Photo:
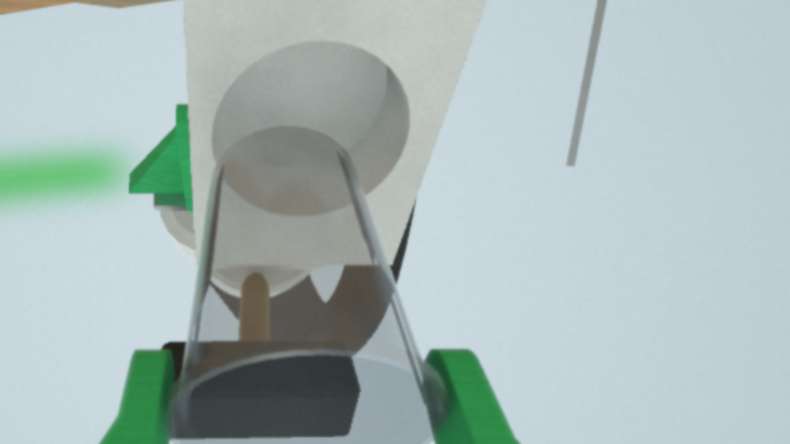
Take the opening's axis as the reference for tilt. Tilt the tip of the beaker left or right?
Left
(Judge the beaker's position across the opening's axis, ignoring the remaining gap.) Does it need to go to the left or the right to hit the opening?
right
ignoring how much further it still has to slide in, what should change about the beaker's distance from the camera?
make it closer
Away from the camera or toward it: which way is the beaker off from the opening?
away
